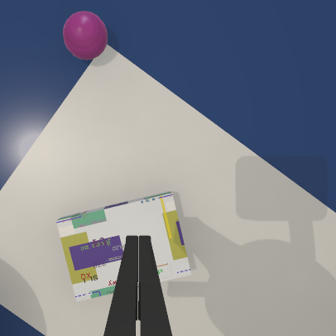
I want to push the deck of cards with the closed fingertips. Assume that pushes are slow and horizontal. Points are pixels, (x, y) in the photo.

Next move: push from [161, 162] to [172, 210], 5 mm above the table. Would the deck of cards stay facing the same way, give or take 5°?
No.

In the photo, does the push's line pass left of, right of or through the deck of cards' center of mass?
Right of it

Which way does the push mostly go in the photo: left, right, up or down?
down
